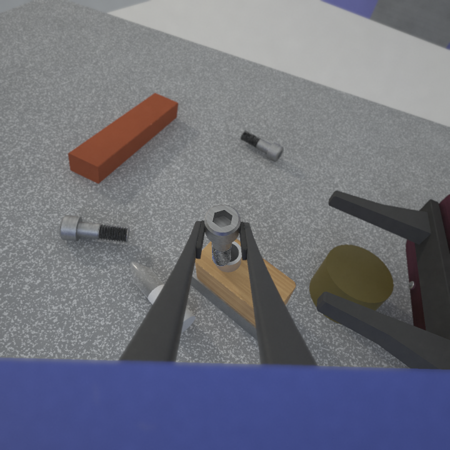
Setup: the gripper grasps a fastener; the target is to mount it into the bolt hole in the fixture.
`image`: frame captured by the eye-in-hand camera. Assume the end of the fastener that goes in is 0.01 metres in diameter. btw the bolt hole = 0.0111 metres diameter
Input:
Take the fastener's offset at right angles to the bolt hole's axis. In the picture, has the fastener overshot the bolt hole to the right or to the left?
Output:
It has overshot to the left.

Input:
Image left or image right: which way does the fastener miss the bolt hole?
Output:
Image left

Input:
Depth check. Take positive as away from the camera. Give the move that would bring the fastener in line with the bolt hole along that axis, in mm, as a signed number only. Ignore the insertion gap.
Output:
+3.5

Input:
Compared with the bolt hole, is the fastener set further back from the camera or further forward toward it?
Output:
Further forward

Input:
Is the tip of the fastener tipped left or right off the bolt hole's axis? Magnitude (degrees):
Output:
0°

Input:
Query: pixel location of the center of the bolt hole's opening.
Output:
(228, 252)

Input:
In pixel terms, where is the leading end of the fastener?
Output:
(221, 258)

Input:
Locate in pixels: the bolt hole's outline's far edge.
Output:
(228, 243)

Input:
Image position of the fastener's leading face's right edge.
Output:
(230, 258)

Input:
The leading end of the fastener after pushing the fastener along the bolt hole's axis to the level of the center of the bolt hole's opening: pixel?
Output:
(221, 258)

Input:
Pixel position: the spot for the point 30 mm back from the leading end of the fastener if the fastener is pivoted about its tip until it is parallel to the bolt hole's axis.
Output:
(222, 229)
